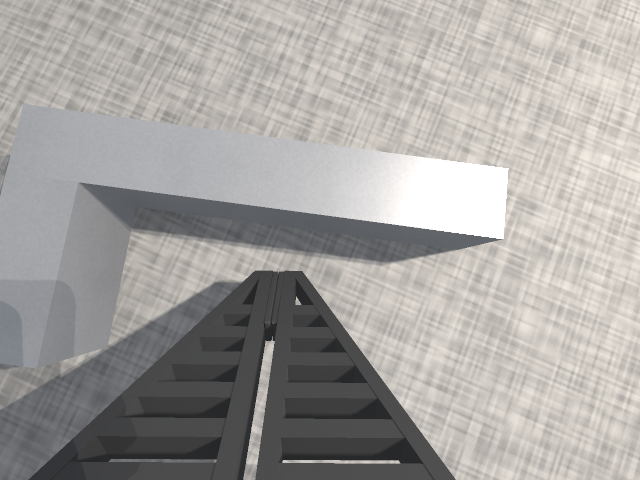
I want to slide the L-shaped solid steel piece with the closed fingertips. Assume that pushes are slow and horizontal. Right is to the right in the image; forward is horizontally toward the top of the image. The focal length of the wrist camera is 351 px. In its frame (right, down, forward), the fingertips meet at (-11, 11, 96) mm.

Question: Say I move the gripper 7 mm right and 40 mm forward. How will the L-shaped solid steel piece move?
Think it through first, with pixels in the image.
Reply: The push goes from (279, 279) to (306, 141).
In the image, it goes mostly up.
The center of mass is at (214, 207).
The push's line passes right of the center of mass.
Pushing up, right of the center of mass, turns it counterclockwise.
Answer: It slides, and turns counterclockwise by about 20° (seen from above).

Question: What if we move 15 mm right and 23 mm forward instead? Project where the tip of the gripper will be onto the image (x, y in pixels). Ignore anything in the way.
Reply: (333, 198)

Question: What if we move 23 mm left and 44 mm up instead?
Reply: (96, 276)

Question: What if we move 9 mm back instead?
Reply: (278, 313)
